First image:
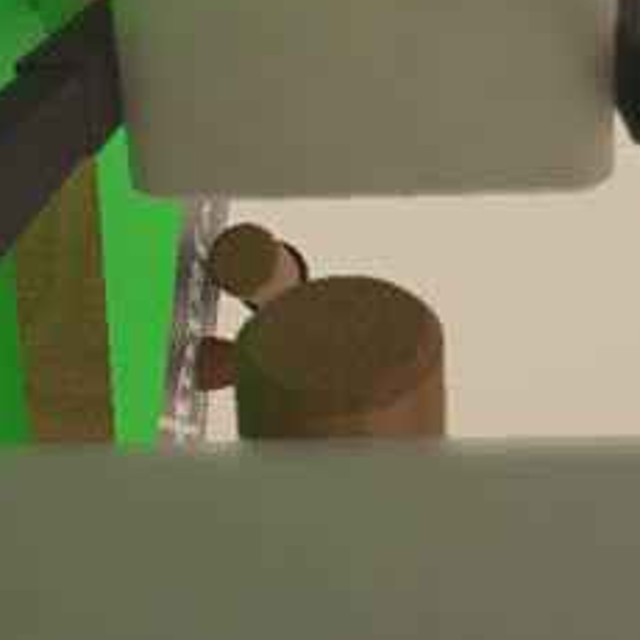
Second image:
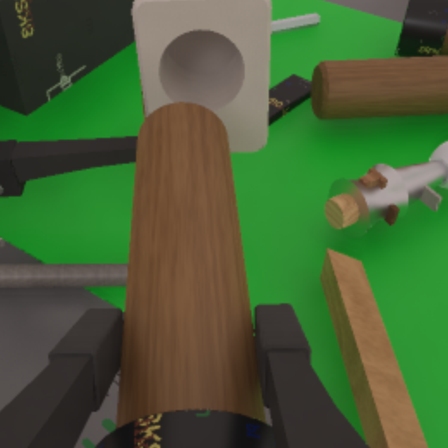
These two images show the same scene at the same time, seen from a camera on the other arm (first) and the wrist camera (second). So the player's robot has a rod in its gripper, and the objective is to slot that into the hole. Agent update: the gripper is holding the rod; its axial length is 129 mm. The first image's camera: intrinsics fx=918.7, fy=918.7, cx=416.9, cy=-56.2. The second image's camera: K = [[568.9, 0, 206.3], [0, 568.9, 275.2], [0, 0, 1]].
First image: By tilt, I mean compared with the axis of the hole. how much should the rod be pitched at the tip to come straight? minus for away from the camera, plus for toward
-2.5°
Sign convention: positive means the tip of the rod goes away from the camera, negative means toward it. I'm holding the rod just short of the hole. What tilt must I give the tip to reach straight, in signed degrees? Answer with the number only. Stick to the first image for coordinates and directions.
2.5
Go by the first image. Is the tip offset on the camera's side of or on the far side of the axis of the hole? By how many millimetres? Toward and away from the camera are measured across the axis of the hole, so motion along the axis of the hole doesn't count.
Camera's side, 5.3 mm
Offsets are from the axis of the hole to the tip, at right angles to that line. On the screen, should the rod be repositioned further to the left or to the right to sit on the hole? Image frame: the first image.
It should be repositioned further to the right.
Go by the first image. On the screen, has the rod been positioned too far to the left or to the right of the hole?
It has been positioned too far to the left.
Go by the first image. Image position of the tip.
(337,327)
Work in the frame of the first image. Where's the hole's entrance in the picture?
(407,132)
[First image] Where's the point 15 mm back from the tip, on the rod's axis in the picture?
(343,425)
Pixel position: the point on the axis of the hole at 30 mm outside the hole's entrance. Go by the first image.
(414,338)
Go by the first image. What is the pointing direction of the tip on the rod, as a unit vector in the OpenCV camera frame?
[-0.03, -0.97, -0.22]
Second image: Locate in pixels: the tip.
(183,140)
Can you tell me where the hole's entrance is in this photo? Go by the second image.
(201,73)
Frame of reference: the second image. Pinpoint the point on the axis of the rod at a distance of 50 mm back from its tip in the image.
(186,250)
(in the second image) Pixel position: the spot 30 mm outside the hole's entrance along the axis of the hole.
(201,121)
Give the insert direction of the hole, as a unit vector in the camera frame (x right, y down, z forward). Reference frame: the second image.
[0.00, -0.71, 0.70]
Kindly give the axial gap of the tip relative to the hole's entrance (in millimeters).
24.0 mm
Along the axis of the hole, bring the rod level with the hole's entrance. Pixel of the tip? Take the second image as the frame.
(185,101)
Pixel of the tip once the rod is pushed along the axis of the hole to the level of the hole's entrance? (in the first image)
(328,153)
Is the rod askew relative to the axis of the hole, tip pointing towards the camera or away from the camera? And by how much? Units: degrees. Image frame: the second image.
Away, 0.1 deg
